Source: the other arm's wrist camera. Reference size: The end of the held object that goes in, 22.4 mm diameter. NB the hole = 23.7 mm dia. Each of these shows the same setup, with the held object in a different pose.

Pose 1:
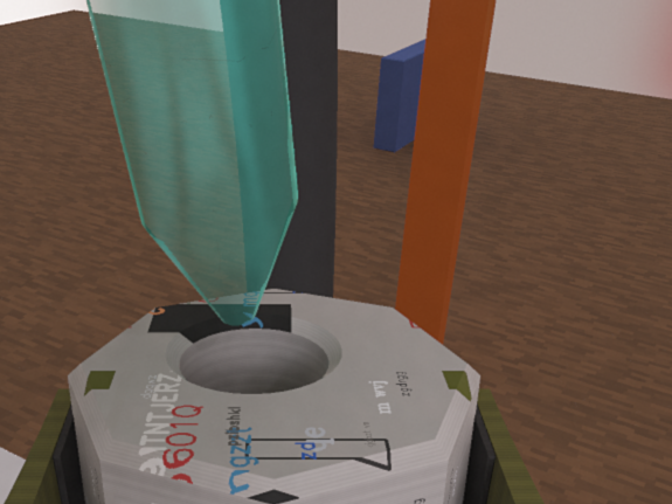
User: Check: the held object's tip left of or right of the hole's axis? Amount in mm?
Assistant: left, 2.4 mm
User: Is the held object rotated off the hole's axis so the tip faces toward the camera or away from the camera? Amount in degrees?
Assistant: away, 14 degrees
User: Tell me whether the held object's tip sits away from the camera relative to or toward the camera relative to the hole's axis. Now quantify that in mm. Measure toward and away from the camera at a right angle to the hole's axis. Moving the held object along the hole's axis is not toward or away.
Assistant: away, 2.9 mm

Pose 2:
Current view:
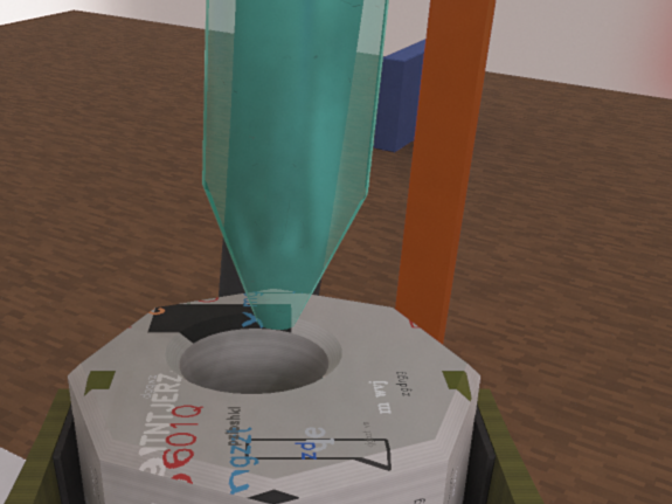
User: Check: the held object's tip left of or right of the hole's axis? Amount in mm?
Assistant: right, 3.4 mm
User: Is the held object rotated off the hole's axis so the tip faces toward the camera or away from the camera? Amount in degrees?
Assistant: toward, 1 degree
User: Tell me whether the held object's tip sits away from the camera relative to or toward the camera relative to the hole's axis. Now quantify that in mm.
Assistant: toward, 5.6 mm

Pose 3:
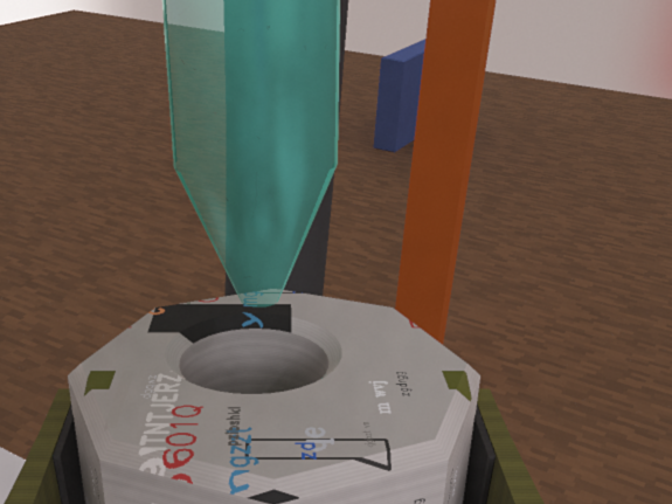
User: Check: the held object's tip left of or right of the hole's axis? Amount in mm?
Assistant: right, 1.0 mm
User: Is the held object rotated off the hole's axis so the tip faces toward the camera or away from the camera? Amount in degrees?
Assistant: toward, 2 degrees
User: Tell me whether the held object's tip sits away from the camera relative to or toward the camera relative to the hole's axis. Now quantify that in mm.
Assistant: toward, 3.3 mm

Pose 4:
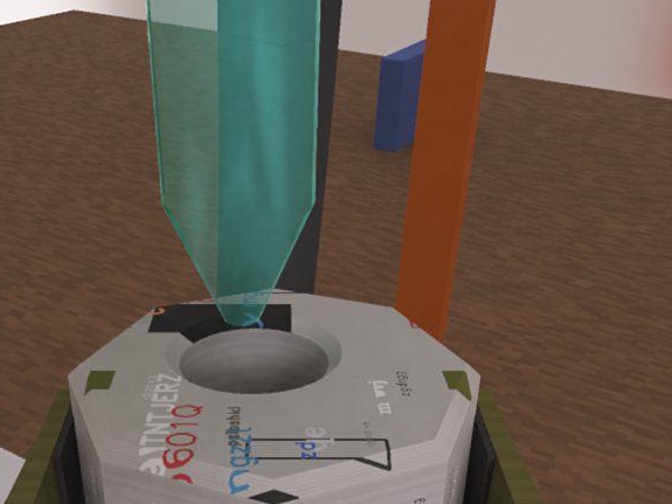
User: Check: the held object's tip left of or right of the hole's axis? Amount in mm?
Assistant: left, 1.8 mm
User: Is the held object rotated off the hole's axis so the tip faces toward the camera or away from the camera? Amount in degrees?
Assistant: away, 5 degrees
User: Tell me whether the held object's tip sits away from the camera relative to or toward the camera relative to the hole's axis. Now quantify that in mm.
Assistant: away, 4.8 mm

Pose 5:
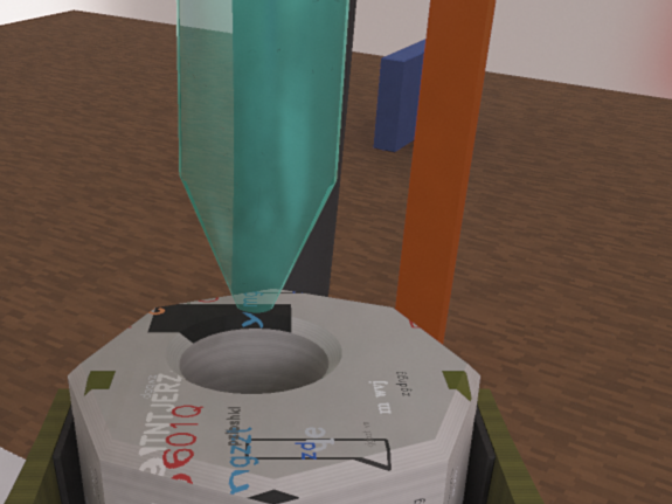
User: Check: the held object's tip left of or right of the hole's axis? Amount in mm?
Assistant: right, 0.2 mm
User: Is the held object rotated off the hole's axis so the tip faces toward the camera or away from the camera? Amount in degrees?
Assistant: toward, 1 degree
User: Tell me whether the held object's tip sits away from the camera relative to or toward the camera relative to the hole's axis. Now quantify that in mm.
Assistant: away, 0.5 mm
